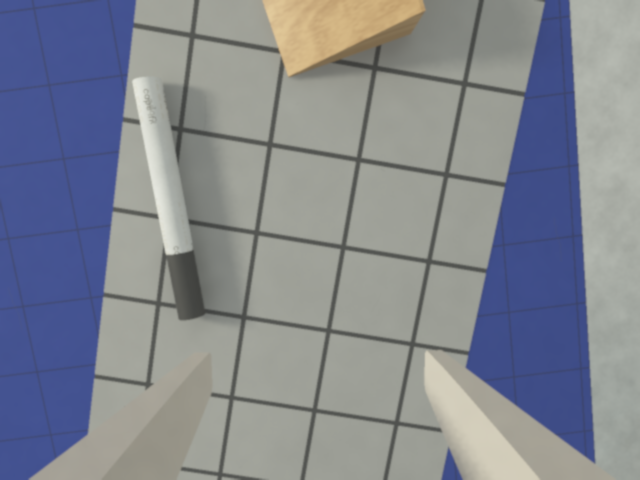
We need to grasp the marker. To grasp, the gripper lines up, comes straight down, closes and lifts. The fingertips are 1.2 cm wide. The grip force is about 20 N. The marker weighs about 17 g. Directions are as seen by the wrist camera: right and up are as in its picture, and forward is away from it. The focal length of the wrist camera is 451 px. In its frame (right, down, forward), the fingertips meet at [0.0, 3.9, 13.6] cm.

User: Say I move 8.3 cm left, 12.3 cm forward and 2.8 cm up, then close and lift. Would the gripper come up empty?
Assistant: Yes

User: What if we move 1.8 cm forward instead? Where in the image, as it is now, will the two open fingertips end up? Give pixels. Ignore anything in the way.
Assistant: [224, 355] and [412, 353]

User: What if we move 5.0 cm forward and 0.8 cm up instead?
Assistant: [241, 316] and [396, 315]

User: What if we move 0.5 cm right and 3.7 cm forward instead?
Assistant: [247, 342] and [415, 341]

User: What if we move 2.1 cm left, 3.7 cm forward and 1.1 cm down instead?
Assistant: [179, 370] and [346, 368]
